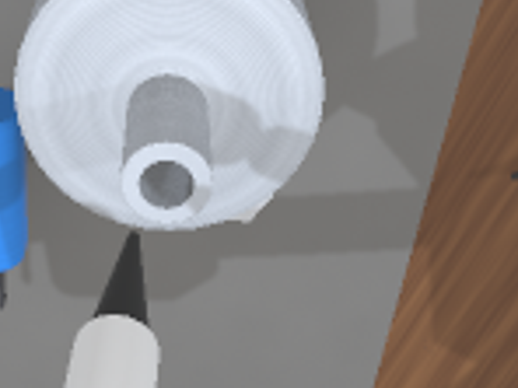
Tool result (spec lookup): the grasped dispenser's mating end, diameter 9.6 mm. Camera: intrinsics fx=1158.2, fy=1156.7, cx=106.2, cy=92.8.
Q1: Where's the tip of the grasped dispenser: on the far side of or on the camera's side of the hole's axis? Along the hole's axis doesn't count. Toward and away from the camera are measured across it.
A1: Camera's side
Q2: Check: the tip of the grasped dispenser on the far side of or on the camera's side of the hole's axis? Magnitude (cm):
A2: Camera's side, 0.3 cm
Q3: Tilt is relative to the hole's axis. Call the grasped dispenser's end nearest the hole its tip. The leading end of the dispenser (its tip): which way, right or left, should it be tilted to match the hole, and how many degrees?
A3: Left, 2.5°
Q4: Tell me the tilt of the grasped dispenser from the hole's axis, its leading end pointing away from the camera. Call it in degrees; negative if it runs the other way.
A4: 1.1
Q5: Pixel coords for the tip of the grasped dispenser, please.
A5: (133, 236)
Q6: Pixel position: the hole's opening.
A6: (166, 184)
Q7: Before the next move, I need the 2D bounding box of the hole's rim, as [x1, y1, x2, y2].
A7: [139, 160, 193, 208]
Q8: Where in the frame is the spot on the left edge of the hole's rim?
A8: (138, 183)
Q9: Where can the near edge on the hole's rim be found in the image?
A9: (167, 160)
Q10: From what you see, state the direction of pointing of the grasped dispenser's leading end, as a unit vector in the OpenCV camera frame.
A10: [0.10, -0.39, 0.92]
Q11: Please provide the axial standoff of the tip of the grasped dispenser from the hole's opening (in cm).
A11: 2.4 cm
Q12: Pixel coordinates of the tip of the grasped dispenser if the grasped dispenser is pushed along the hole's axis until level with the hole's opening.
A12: (138, 169)
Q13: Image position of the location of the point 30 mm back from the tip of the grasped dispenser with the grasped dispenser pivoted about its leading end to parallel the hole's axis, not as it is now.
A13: (126, 345)
